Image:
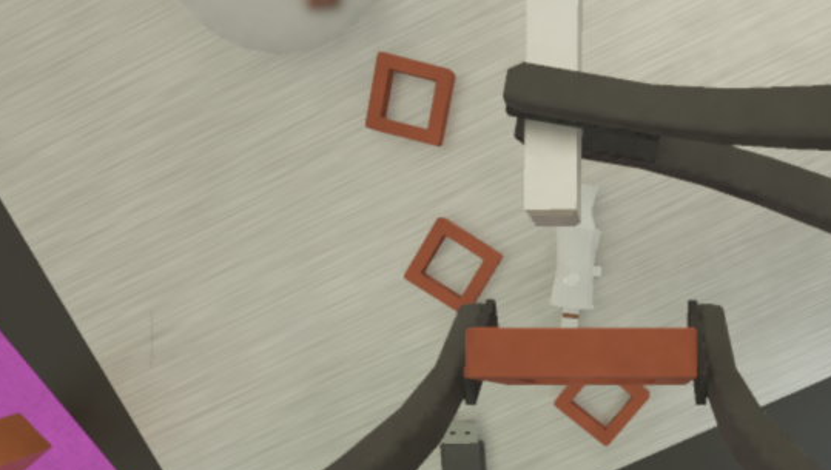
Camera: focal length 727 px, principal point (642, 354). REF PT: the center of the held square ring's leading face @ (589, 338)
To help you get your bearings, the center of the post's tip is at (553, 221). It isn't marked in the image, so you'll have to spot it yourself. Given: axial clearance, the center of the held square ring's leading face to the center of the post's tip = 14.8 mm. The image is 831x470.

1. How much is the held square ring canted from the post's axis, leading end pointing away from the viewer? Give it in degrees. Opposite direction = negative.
-0.3
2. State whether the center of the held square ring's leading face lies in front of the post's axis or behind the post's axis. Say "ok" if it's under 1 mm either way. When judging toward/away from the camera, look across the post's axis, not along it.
behind
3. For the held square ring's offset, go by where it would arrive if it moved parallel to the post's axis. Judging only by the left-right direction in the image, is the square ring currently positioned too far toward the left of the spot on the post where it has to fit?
No
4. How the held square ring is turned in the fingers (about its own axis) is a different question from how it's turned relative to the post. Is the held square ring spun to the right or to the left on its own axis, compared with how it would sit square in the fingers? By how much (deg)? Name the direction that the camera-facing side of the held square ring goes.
left, 1.3°
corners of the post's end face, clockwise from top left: (530, 215), (571, 215), (575, 226), (536, 226)
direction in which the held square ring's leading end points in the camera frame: [0.00, -1.00, 0.08]
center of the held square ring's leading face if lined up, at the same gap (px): (552, 332)
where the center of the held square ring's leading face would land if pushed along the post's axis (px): (590, 236)
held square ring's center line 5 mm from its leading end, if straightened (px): (589, 373)
